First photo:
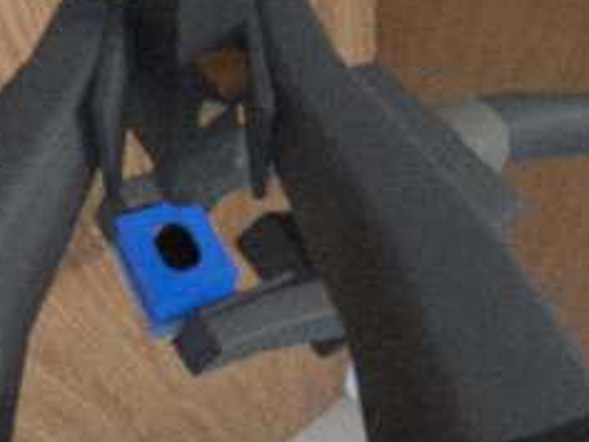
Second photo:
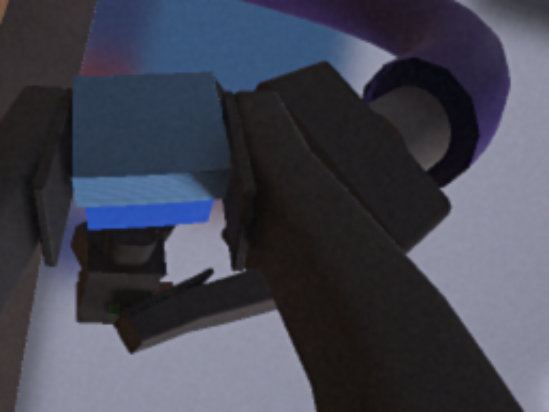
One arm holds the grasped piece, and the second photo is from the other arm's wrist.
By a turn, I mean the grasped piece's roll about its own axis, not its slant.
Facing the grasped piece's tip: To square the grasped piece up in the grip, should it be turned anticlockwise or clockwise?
anticlockwise

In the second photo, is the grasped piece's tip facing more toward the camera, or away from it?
toward
